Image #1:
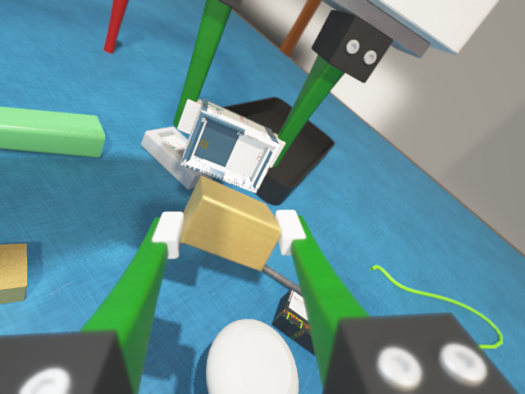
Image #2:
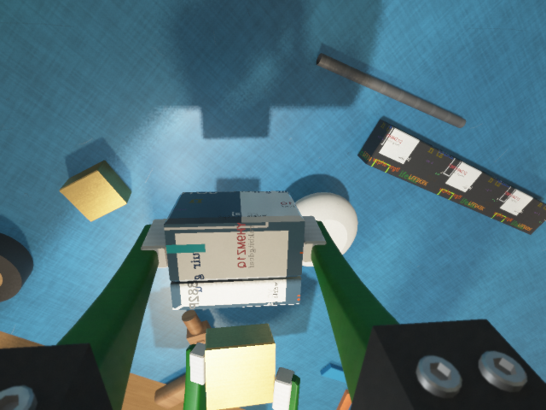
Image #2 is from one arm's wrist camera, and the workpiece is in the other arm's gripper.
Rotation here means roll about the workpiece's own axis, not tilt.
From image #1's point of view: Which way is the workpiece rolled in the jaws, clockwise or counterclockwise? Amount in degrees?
clockwise, 27°

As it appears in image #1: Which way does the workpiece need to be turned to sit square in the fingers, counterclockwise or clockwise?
counterclockwise

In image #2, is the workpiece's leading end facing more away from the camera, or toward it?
toward

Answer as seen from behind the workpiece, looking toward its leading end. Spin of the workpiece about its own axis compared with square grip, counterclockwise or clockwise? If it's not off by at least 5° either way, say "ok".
clockwise
